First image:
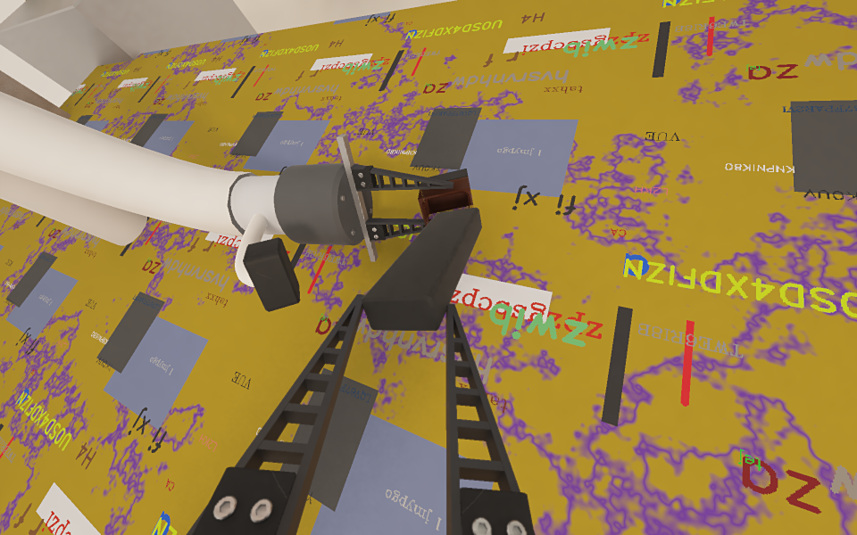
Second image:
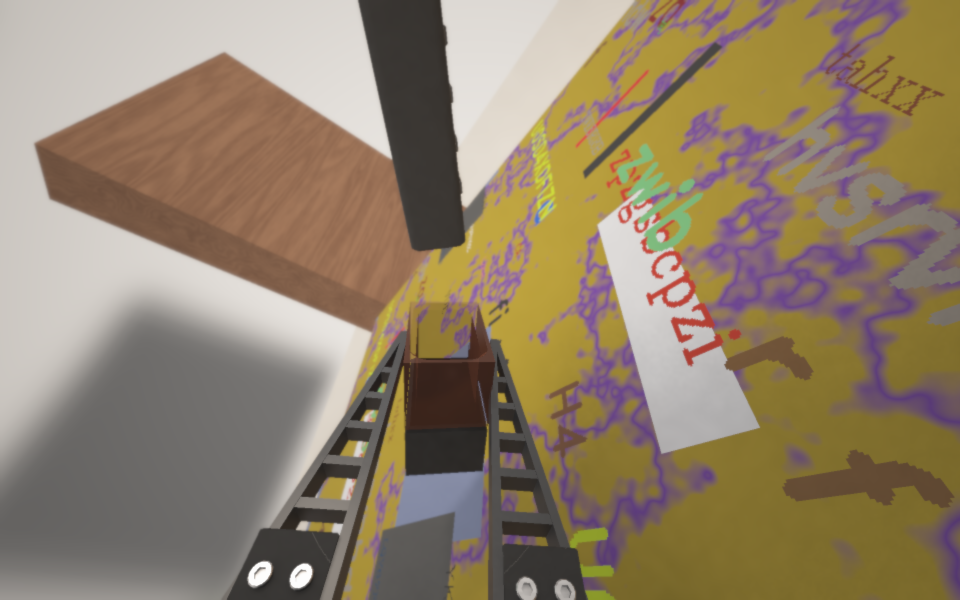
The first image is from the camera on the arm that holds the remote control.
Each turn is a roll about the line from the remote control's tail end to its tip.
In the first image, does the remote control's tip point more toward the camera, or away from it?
Away
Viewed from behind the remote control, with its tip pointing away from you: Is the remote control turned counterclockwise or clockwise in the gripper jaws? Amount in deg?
Counterclockwise, 20°
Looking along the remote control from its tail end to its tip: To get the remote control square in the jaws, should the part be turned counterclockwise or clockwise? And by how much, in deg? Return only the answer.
Clockwise, 20°
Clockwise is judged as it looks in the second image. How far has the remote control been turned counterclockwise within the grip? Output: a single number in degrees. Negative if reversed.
20
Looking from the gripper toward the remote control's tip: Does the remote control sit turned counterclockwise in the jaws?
Yes
